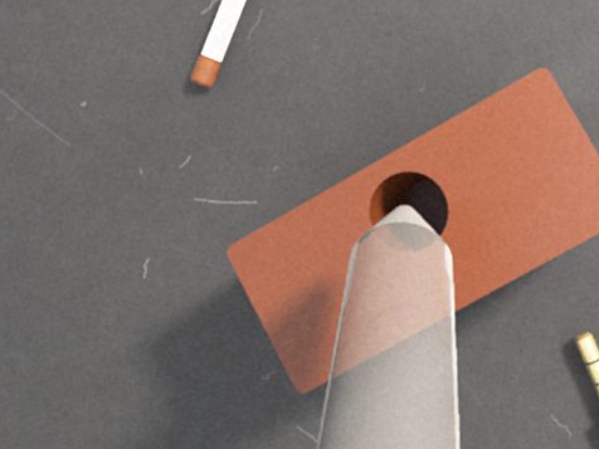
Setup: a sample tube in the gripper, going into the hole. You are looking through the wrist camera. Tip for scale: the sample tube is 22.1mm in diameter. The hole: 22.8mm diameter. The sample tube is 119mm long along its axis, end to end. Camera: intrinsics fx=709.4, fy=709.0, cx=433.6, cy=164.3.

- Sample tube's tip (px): (404, 215)
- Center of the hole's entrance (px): (408, 211)
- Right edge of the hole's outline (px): (448, 211)
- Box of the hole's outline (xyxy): [369, 171, 448, 251]
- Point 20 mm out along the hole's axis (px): (395, 212)
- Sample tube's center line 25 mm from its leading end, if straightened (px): (383, 217)
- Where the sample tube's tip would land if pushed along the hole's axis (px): (423, 213)

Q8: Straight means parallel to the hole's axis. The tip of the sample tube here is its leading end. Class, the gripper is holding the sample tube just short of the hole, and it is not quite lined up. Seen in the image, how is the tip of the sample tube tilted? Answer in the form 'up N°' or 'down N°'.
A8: up 32°

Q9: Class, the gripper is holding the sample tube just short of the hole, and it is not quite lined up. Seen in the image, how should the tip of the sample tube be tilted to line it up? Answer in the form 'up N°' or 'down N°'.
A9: down 32°
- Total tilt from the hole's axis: 32°
